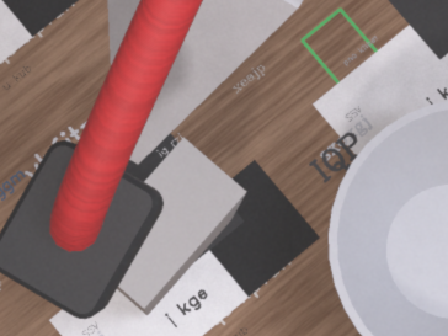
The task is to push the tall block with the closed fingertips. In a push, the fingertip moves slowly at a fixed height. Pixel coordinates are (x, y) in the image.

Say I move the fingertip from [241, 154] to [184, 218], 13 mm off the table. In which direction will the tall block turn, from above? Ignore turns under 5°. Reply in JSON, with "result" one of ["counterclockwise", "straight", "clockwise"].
{"result": "straight"}
